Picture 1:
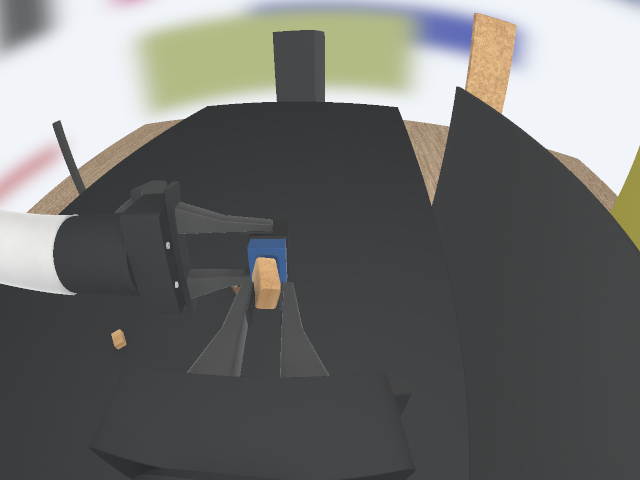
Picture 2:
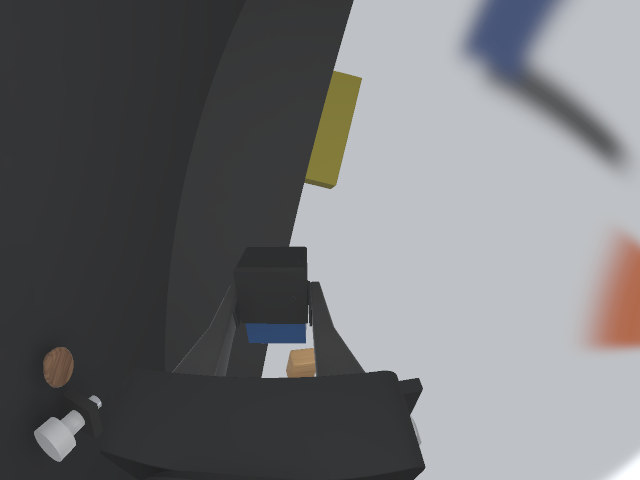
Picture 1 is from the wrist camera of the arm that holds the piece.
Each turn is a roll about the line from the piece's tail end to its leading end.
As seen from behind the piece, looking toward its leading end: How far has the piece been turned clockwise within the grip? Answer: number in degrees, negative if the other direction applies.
+17
